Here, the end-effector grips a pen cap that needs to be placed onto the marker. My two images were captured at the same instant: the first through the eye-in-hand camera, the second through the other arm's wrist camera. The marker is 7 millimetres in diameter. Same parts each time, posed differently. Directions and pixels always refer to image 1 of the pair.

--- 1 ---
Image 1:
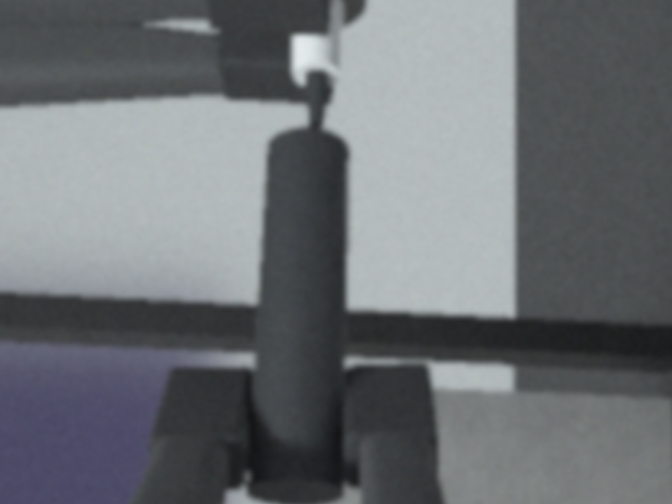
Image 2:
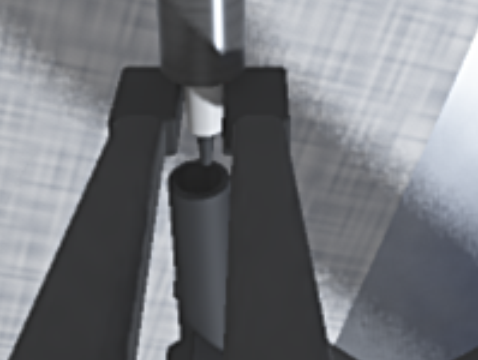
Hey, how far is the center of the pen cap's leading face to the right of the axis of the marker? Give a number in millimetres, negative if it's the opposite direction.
-1.0
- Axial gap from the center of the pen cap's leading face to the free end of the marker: 2.8 mm

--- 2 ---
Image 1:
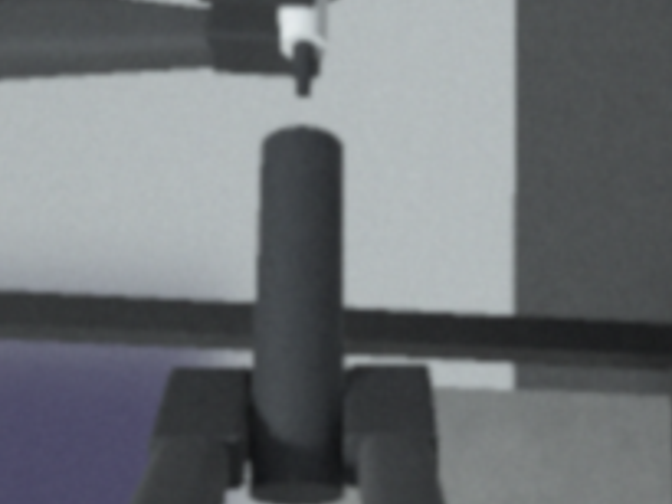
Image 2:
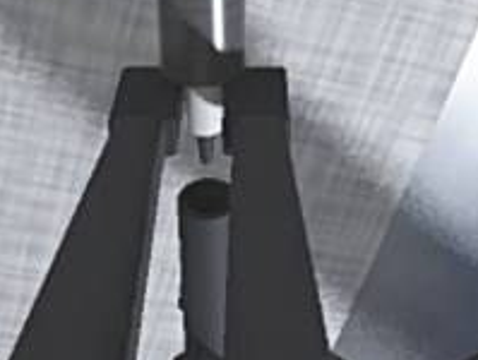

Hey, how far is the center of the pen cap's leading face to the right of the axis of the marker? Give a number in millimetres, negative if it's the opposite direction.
0.0
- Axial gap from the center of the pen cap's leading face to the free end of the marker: 8.1 mm

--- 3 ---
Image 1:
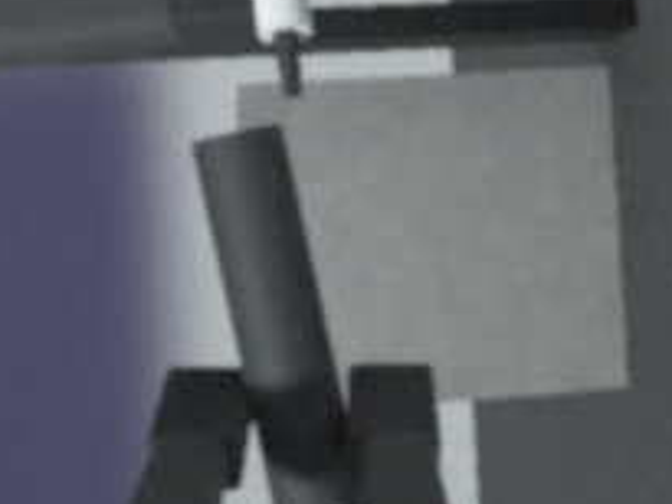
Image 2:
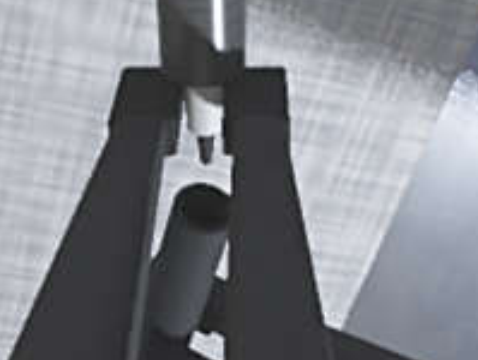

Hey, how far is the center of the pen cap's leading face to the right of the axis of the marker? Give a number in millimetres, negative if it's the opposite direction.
-7.0
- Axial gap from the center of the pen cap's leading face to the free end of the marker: 3.9 mm
